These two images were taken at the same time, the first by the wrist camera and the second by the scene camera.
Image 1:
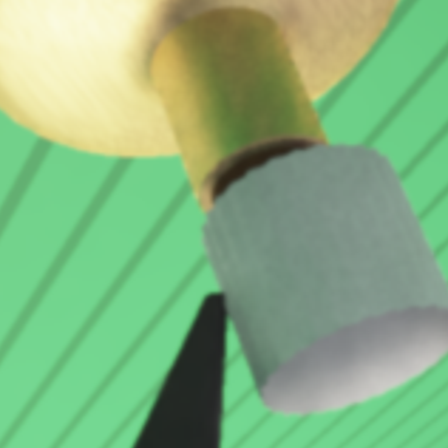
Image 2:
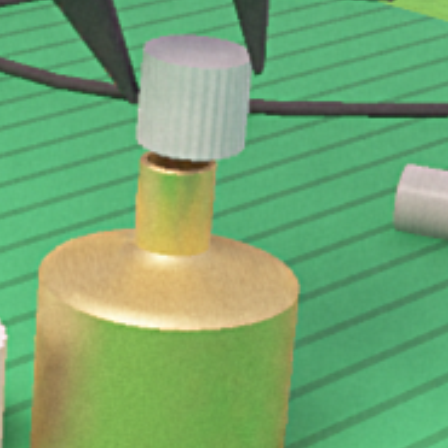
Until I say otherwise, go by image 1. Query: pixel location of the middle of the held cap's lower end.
[299, 208]
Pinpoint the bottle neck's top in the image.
[268, 183]
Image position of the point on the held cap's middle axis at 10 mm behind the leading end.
[331, 286]
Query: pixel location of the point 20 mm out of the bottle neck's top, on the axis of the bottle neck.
[329, 340]
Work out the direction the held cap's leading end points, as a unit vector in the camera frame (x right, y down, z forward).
[-0.35, -0.86, 0.36]
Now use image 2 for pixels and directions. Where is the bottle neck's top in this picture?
[178, 160]
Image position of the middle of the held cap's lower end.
[190, 141]
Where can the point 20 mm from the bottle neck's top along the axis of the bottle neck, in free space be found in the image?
[185, 66]
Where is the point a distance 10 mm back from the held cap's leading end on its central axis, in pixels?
[194, 95]
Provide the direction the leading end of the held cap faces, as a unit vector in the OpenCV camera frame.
[-0.10, 0.91, 0.40]
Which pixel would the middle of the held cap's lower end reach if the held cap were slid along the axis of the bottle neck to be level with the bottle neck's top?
[188, 160]
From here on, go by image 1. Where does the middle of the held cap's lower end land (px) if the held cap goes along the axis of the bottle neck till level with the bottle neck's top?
[286, 177]
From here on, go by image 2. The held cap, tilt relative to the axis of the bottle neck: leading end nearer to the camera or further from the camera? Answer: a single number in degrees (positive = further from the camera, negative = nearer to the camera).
+1.2
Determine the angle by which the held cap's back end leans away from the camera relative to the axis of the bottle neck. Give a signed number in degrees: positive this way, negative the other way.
-1.2
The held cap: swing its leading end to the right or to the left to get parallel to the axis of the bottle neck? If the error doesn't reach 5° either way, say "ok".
ok
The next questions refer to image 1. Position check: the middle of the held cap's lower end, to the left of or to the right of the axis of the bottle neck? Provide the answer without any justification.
right
